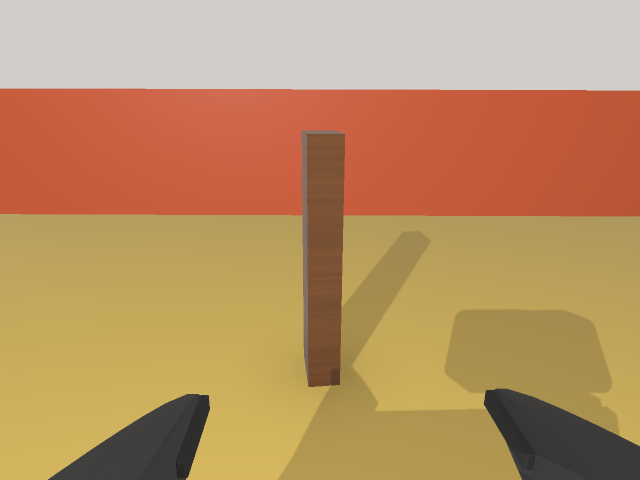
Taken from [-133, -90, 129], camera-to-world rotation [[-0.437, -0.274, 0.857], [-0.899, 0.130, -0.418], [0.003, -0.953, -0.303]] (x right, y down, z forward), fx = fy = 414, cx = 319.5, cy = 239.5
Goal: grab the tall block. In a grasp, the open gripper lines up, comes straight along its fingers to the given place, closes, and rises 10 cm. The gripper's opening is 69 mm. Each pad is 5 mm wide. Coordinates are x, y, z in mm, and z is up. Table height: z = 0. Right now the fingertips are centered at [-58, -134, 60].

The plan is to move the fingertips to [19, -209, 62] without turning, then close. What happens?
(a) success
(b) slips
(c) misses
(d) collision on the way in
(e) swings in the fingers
d

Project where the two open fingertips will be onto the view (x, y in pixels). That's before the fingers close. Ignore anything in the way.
[332, 255] and [474, 254]

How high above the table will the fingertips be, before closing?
62 mm

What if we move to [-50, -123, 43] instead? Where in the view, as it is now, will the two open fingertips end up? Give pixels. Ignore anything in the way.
[166, 450] and [424, 444]

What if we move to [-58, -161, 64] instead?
[308, 357] and [557, 354]

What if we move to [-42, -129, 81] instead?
[169, 302] and [432, 299]

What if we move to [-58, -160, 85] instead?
[304, 287] and [569, 285]

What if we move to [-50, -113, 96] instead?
[88, 269] and [406, 266]

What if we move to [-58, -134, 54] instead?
[211, 420] and [481, 415]
